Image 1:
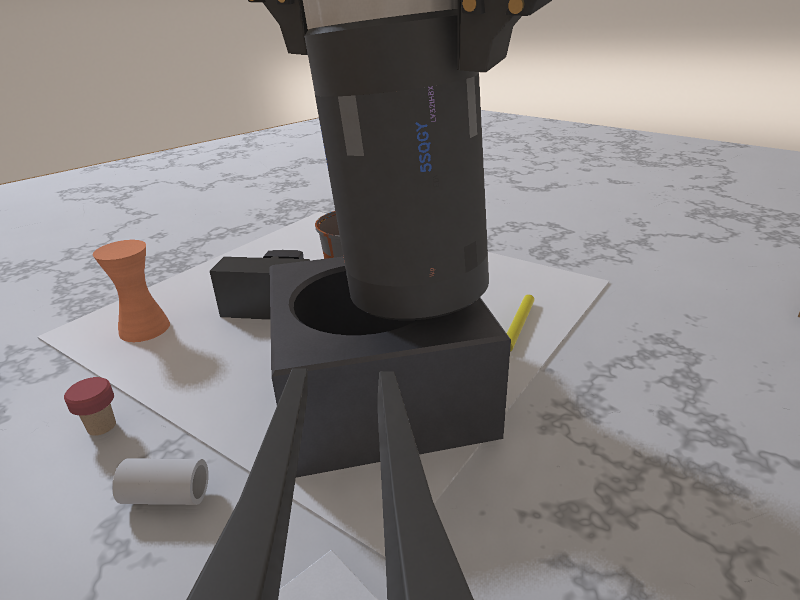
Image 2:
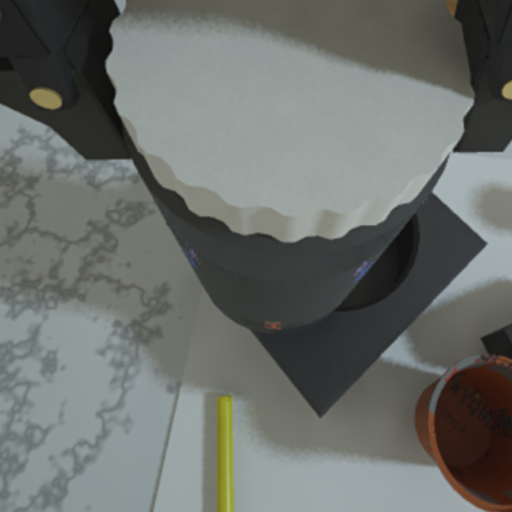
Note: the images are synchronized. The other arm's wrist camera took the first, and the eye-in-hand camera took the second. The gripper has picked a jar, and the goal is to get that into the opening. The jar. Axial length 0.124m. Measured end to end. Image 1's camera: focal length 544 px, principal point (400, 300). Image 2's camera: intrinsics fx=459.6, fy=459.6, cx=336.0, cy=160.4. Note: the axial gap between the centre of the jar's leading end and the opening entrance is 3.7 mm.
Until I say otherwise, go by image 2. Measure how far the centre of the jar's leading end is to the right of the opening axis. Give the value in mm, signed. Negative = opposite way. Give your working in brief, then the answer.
Lower end at (280, 250), opening at (338, 227)
Gap along the axis ≈ 3.7 mm
Pushed straight in, it lands at (280, 253)
Its miss has a component of 59.1 px left
Scale that way ≈ 2.4 px/mm
Offset = 59.1 / 2.4 = 24.6 mm
So: -24.6
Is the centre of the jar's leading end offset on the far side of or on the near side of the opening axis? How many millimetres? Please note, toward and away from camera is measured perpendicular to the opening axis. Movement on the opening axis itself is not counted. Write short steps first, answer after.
Image 2: lower end at (280, 250), opening at (338, 227)
Image 1: lower end at (419, 288), opening at (362, 295)
Let g be the gap along the axis, d the offset away from image 2's camera, and s the offset to the right in image 2
s ≈ -24.7 mm
In image 2 it looks -12.6 mm out along the axis: 0.33 g + 0.93 d + 0.18 s = -12.6
In image 1 it looks 0.9 mm out along the axis: 0.88 g - 0.4 d + 0.26 s = 0.9
Solving: g = 3.7 mm, d = -10.1 mm
So: near side, 10.1 mm
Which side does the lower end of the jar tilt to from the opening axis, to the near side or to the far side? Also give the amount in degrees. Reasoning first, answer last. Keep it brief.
If it were straight, the jar would be seen about 17° from end-on
It's seen about 16° from end-on
Its upper end leans 17 - 16 = 1° to the near side, so its lower end points to the far side
So: far side, 1°
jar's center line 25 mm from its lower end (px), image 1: (413, 237)
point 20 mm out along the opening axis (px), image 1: (359, 256)
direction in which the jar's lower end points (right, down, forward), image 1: [0.12, 0.89, 0.44]
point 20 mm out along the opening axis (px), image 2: (341, 210)
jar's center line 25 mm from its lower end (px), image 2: (282, 231)
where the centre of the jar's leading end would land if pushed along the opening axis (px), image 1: (419, 295)
